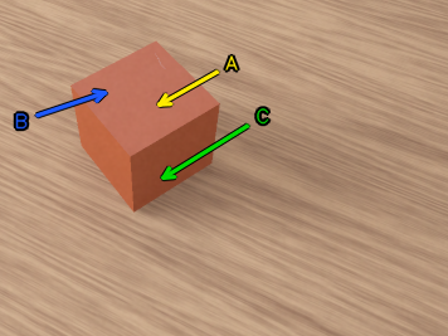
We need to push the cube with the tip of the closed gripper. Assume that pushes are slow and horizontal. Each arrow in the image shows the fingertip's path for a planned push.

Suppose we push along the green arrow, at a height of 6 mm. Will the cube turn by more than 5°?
Yes.
